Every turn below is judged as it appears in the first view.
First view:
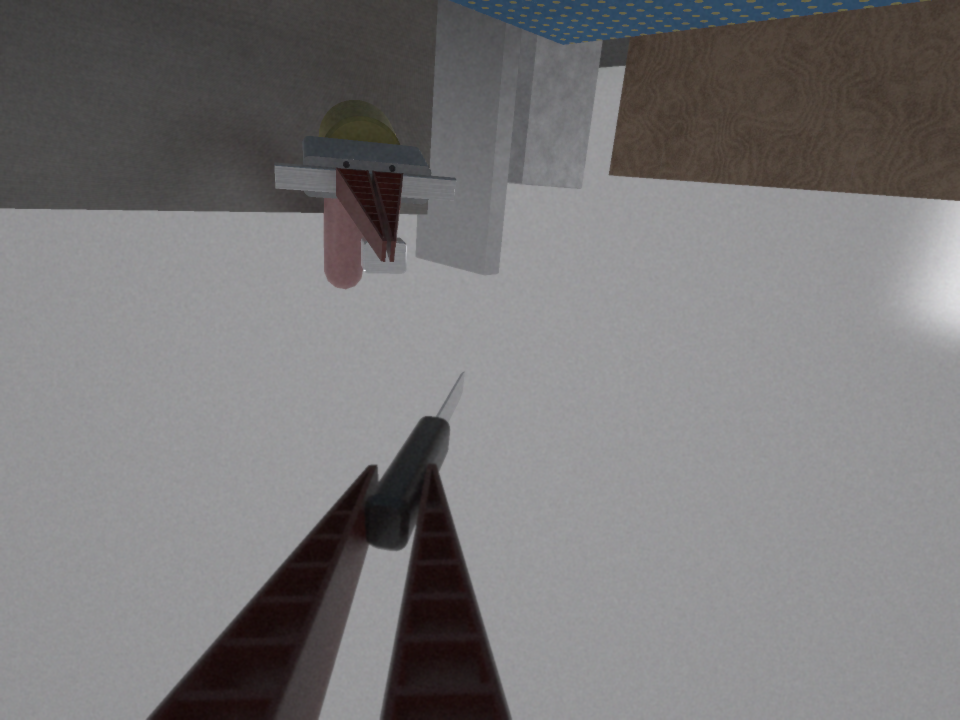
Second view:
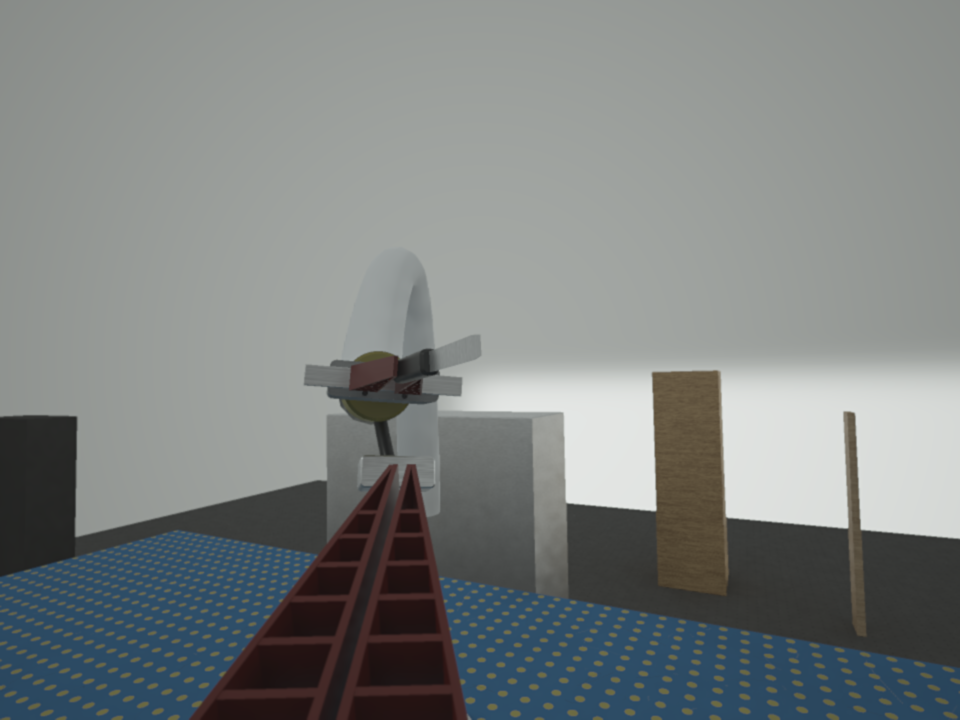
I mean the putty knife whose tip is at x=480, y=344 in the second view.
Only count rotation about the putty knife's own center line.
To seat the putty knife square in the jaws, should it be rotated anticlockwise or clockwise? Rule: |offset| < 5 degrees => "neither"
Anticlockwise
